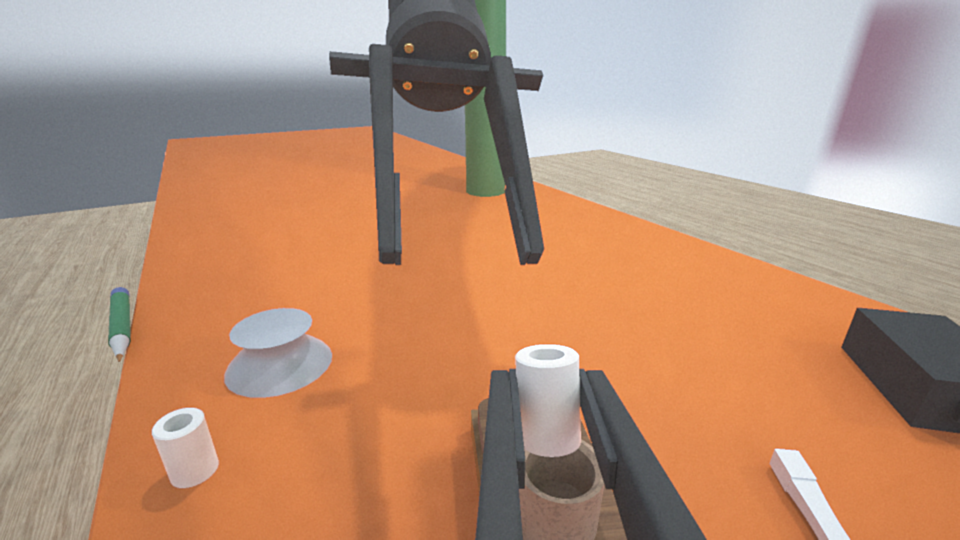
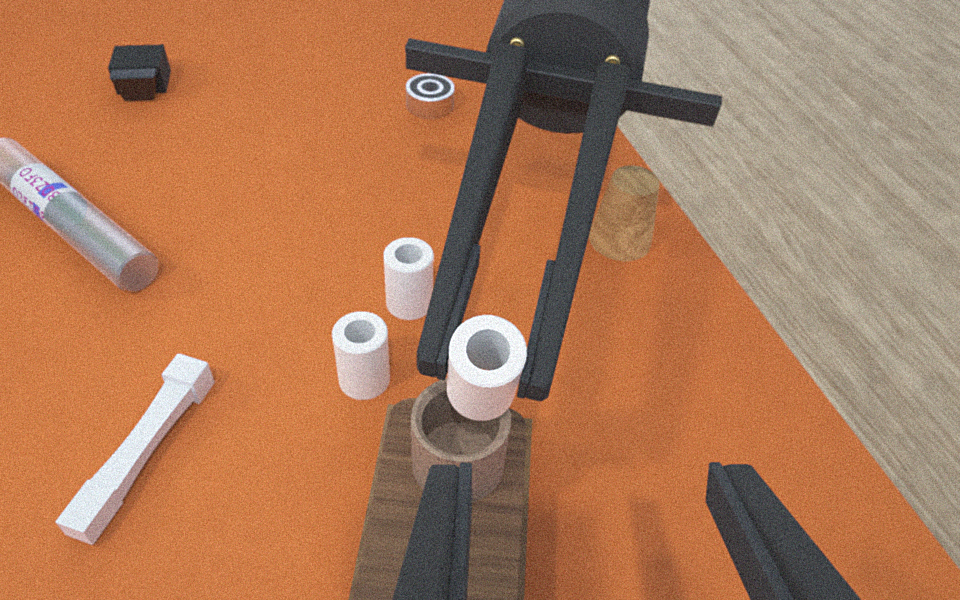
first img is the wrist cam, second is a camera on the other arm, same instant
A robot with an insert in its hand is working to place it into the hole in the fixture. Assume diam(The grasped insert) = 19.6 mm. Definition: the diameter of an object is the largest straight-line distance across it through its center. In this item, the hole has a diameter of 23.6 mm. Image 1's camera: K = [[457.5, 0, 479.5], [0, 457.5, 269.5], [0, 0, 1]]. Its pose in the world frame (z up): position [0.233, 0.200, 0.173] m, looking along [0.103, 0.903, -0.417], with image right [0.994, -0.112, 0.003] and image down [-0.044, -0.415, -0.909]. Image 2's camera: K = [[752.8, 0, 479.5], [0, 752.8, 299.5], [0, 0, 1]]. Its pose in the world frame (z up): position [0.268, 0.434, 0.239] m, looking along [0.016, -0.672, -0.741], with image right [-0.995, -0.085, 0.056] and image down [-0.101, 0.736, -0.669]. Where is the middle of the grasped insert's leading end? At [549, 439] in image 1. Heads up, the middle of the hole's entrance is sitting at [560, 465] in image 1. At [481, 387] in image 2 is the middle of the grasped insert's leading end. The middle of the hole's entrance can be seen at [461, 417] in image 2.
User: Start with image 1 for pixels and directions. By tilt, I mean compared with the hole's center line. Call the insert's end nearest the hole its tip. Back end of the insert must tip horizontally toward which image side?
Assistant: Right
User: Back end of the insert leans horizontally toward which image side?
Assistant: Left
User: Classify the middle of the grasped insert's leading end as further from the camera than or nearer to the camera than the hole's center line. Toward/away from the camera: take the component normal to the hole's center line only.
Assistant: Nearer
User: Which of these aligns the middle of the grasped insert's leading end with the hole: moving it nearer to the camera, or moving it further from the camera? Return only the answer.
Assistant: Further
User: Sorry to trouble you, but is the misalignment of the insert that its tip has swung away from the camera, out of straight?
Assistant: No
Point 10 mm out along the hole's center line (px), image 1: [562, 442]
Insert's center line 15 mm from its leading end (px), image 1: [548, 395]
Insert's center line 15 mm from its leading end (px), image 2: [484, 369]
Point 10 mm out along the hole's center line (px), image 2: [462, 398]
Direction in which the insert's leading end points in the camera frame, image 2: [-0.06, 0.44, 0.90]
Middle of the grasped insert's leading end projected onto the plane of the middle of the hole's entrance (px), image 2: [478, 414]
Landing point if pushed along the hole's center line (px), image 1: [547, 470]
